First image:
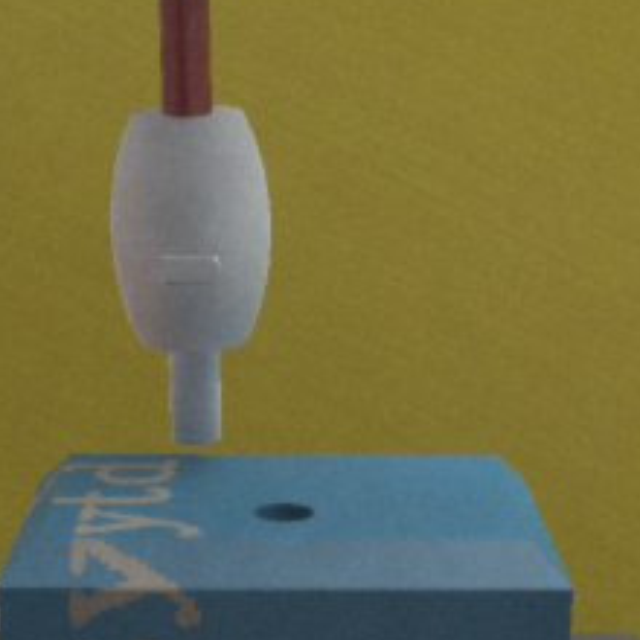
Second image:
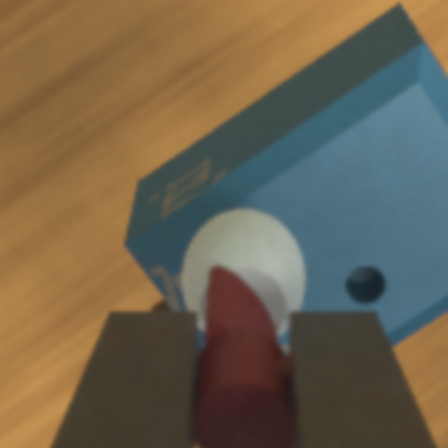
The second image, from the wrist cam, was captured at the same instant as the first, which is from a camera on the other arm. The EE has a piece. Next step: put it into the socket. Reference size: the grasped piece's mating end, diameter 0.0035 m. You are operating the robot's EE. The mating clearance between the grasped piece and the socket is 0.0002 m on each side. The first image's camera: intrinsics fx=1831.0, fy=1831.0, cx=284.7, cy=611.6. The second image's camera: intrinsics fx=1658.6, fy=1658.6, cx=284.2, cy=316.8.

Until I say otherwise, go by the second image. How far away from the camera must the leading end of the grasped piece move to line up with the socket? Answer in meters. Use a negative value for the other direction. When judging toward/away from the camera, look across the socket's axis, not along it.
0.0080
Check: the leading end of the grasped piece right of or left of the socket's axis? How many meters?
0.0111 m left
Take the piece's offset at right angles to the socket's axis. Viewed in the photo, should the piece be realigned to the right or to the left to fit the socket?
Right
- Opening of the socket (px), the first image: [284, 512]
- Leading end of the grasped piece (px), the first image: [196, 438]
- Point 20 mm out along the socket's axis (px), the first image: [285, 199]
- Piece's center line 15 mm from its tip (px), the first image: [190, 224]
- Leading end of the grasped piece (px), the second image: [244, 226]
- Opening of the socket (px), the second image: [365, 284]
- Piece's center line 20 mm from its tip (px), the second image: [243, 297]
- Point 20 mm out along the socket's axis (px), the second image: [382, 357]
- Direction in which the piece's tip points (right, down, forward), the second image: [-0.02, -0.35, 0.93]
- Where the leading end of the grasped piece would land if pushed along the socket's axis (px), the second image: [244, 221]
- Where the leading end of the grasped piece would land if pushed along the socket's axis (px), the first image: [197, 461]
